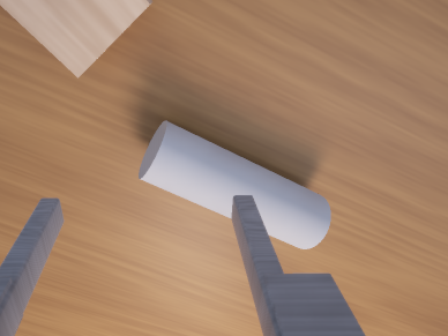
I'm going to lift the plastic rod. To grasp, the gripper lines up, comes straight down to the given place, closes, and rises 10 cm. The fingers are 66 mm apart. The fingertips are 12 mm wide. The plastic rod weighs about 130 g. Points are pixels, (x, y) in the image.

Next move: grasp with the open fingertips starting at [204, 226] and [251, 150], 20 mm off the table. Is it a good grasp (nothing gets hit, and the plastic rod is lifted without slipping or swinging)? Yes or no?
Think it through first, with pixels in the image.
Way in: clear.
The fingers overlap it by 19 mm from their tips.
Width at the pads: 39 mm
Once gripped, the pads press on it about 10° from head-on.
Weight: about 130 g
Center of mass: [234, 186], 4 mm horizontally from the middle of where it's gripped
The pads can hold that.
Answer: Yes
